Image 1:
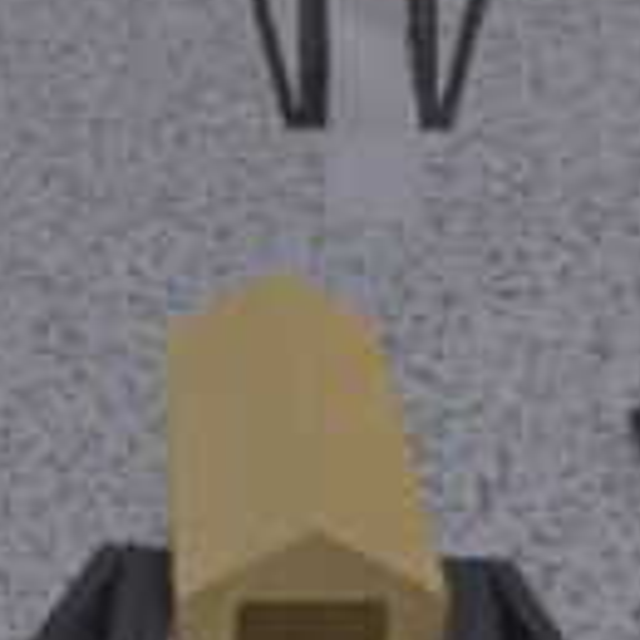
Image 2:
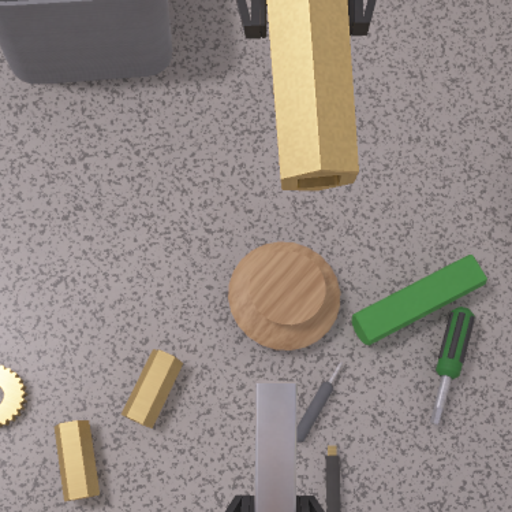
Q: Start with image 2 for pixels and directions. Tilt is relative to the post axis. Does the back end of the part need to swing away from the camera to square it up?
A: Yes
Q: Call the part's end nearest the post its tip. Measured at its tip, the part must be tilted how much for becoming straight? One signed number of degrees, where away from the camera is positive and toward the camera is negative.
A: -2°
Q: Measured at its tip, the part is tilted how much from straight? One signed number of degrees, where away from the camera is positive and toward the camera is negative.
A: +2°
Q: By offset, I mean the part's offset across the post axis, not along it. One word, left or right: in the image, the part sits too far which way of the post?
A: right
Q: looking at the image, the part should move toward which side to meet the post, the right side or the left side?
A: the left side
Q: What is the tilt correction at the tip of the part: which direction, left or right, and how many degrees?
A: Left, 5°
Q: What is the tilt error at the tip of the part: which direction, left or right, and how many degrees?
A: Right, 5°
